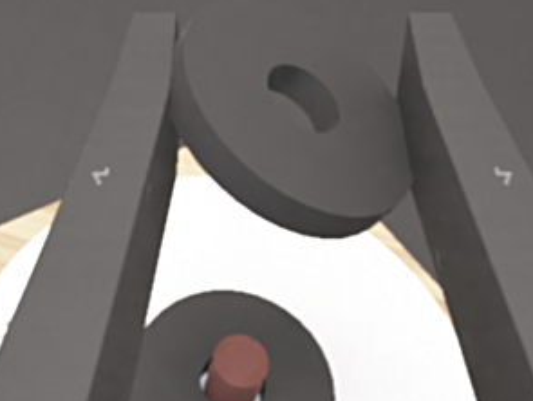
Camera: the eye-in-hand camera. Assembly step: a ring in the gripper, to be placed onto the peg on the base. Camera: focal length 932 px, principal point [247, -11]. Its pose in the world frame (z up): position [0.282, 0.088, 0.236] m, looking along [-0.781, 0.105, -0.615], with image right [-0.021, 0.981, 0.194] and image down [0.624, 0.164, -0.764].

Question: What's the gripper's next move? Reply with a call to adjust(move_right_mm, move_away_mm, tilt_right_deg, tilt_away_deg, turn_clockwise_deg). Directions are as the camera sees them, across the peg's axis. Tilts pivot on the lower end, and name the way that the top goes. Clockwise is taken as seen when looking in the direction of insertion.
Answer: adjust(6.5, -3.1, -19, -7, 0)
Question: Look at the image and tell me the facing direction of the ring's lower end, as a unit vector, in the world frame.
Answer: [0.02, -0.34, -0.94]
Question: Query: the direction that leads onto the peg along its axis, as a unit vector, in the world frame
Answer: [0.00, 0.00, -1.00]
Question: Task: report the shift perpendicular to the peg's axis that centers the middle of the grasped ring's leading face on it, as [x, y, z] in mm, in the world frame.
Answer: [4.7, 5.5, 0.0]
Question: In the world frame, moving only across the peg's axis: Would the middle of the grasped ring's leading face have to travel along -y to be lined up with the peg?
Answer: No
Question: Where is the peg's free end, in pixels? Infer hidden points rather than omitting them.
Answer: [243, 355]
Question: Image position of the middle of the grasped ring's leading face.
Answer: [281, 123]
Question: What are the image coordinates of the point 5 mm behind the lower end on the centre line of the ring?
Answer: [299, 103]
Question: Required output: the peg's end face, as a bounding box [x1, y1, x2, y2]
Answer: [224, 338, 261, 373]
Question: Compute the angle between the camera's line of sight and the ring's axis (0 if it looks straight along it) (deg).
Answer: 53°
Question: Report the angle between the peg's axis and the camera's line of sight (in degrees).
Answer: 31°
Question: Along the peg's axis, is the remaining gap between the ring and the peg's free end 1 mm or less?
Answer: No
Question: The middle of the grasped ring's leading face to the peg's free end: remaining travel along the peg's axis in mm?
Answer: 58.4 mm
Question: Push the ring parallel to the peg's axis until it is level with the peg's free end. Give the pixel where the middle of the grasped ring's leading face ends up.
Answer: [215, 329]
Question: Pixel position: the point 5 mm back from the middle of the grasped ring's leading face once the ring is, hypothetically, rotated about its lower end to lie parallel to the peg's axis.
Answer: [288, 100]
